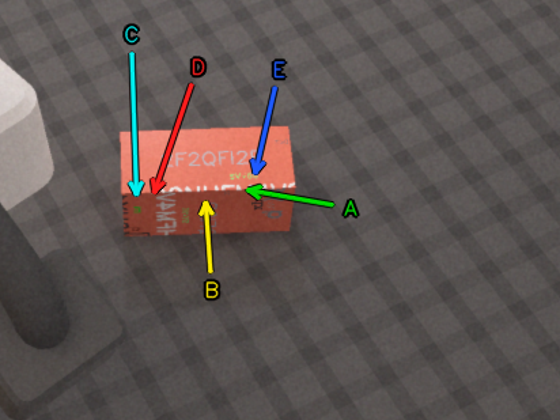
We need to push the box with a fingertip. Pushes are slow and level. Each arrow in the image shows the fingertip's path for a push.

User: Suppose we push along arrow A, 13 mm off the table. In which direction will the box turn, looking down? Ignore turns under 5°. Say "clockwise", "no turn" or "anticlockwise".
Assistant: no turn
